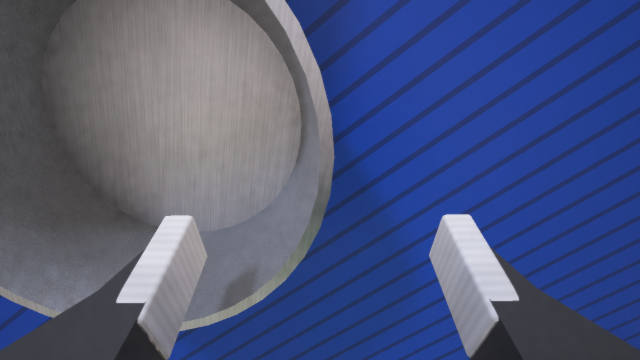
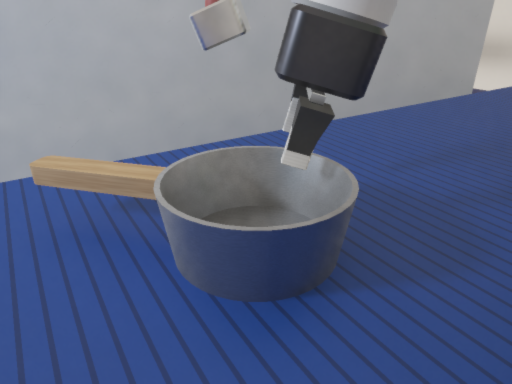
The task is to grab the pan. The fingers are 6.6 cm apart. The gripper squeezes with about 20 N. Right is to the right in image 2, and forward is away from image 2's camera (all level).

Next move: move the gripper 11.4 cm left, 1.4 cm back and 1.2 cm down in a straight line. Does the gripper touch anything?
Yes.
